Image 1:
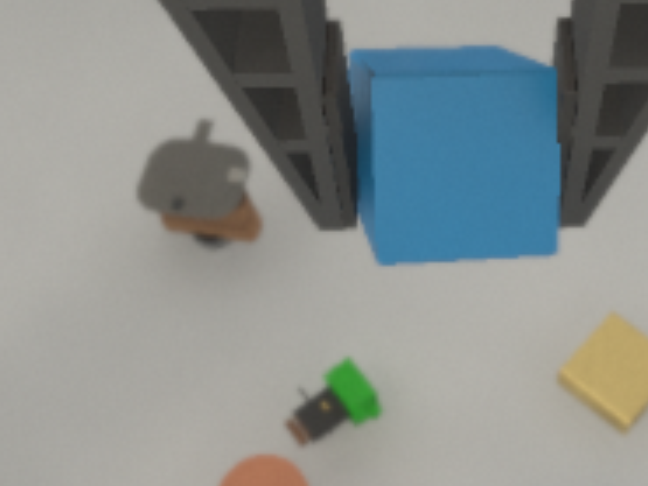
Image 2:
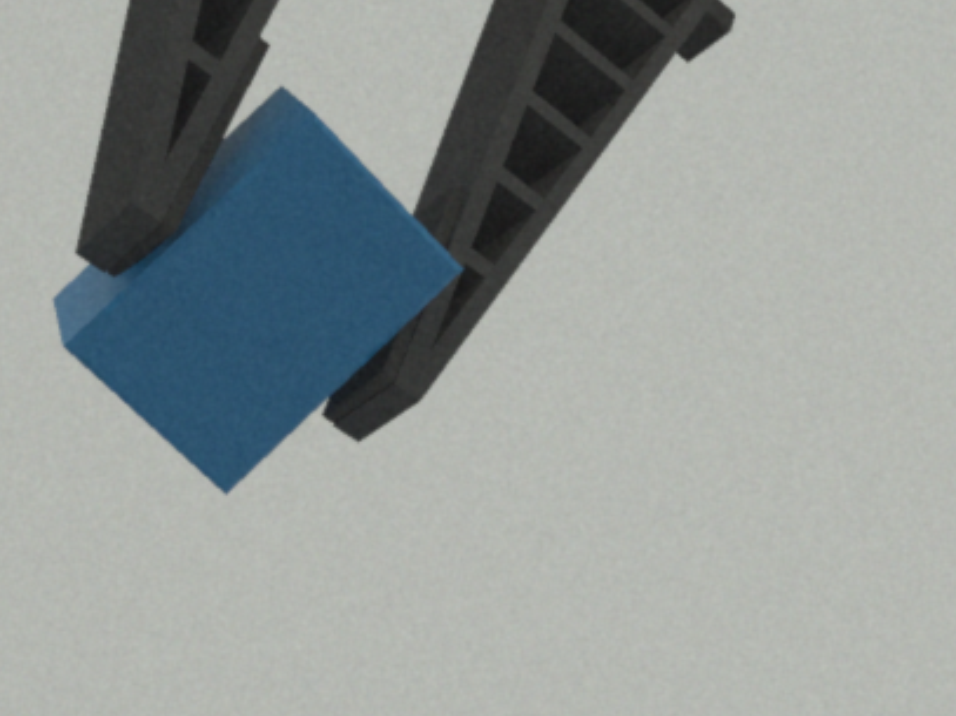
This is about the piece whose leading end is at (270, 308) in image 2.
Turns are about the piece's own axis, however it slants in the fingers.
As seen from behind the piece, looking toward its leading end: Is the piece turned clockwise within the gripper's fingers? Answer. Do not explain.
No
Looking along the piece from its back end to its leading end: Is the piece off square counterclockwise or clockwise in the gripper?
Counterclockwise
